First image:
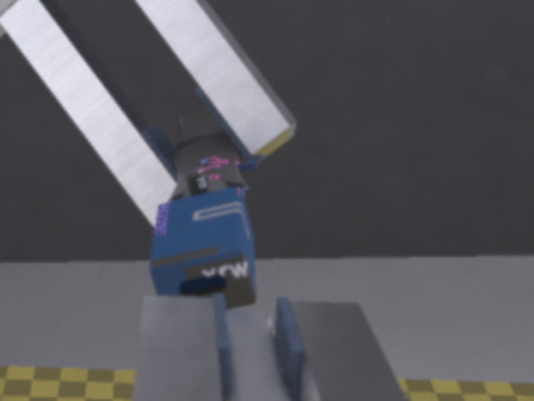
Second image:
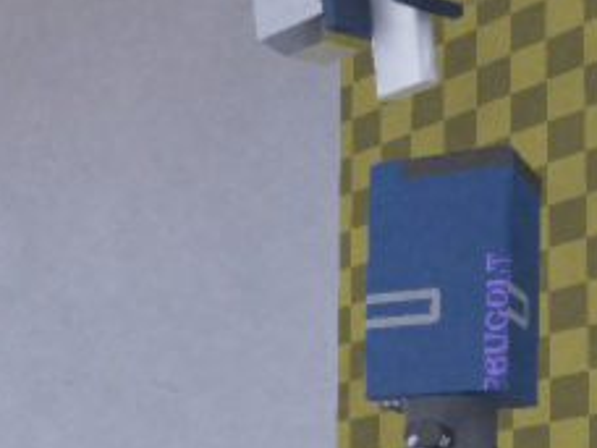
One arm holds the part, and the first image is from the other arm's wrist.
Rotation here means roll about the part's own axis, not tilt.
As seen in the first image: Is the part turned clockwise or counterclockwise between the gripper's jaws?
clockwise
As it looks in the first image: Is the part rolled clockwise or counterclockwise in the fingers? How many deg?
clockwise, 25 degrees
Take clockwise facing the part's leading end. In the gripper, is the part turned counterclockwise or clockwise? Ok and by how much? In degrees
clockwise, 25 degrees
